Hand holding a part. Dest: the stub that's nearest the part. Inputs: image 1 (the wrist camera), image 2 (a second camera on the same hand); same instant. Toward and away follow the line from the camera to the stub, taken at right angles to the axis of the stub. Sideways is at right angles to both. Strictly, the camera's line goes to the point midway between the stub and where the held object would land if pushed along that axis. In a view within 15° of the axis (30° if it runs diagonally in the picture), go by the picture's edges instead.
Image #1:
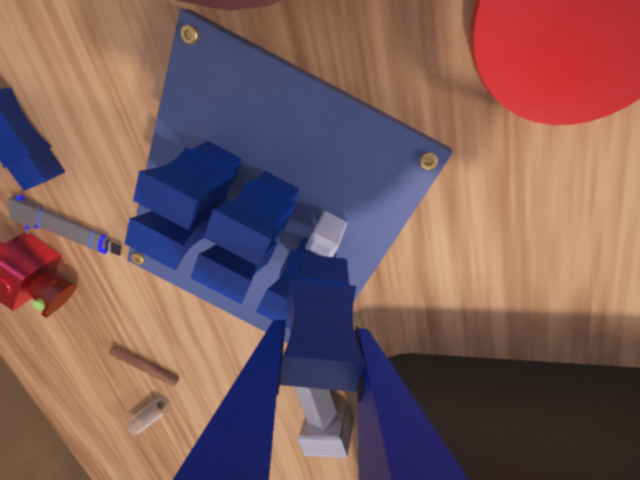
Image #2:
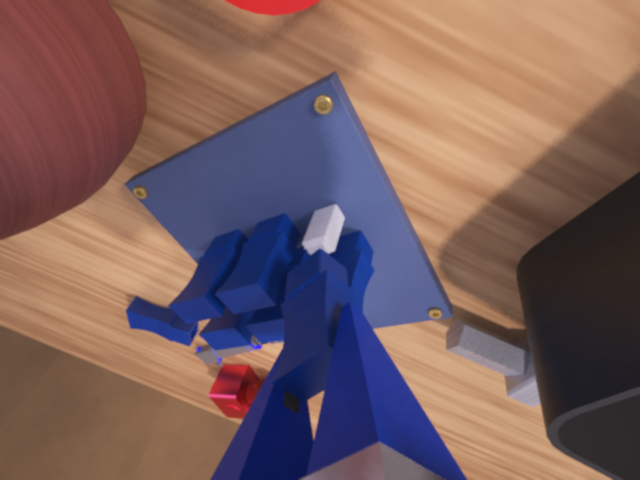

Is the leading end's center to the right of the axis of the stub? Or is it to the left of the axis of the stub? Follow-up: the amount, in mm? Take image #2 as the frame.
2.1 mm right
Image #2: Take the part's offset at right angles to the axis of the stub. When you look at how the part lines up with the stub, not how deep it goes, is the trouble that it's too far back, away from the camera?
No
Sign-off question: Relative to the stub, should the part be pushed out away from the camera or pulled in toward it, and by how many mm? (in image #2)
Out away from the camera, 1.9 mm
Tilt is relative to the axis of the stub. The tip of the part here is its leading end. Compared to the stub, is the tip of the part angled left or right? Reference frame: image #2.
Left.
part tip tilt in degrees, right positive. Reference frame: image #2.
-11
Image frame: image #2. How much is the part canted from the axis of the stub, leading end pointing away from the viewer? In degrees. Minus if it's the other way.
9
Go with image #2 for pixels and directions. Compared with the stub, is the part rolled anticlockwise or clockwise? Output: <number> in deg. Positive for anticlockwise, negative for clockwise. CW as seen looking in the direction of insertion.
15
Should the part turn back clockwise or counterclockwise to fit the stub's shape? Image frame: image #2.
clockwise
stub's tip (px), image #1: [320, 249]
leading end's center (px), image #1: [320, 270]
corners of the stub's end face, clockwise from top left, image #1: [313, 238], [334, 249], [327, 260], [307, 249]
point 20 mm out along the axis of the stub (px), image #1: [304, 283]
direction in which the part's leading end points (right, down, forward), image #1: [0.00, -0.58, 0.82]
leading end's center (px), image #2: [316, 271]
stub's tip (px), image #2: [317, 250]
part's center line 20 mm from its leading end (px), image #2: [316, 320]
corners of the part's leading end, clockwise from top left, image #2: [286, 273], [320, 246], [347, 269], [313, 294]
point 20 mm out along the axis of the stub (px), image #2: [301, 296]
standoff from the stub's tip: 10.6 mm
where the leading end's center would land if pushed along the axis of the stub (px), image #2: [324, 248]
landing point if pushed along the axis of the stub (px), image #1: [328, 253]
